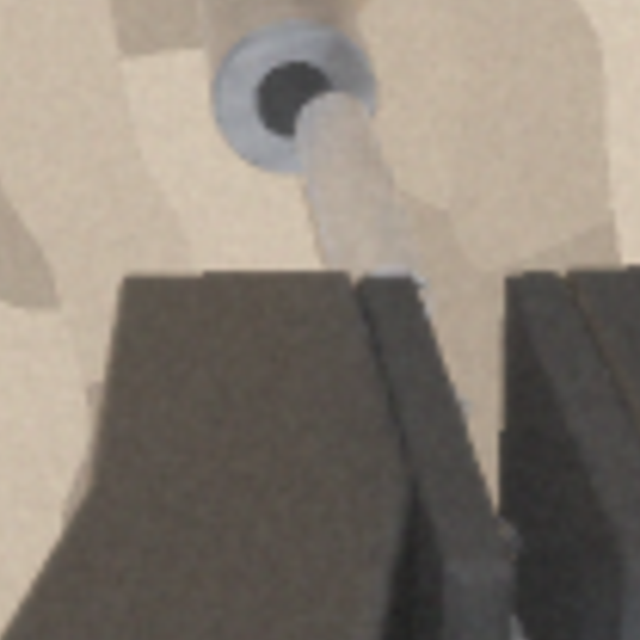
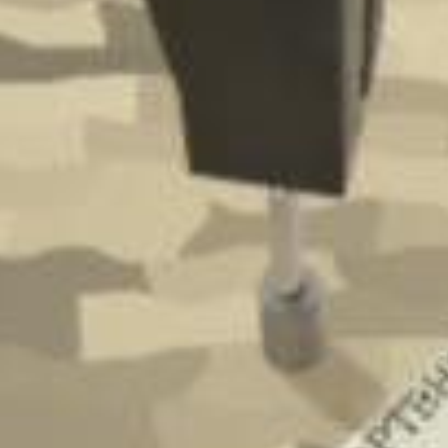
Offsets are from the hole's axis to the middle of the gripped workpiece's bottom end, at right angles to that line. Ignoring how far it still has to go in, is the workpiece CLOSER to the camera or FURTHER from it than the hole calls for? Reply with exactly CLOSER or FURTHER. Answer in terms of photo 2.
CLOSER
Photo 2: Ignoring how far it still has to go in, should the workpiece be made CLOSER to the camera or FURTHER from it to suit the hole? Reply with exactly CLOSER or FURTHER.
FURTHER
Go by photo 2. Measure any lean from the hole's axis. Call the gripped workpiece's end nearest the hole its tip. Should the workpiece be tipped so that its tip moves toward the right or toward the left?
Its tip should move toward the right.
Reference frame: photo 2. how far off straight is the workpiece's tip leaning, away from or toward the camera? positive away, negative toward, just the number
+2°
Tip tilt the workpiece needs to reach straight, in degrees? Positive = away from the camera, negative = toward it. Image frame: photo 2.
-2°
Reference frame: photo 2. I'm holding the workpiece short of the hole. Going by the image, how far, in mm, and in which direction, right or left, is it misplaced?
0.7 mm, left
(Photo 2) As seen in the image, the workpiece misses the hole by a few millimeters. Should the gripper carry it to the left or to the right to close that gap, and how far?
To the right, 0.7 mm
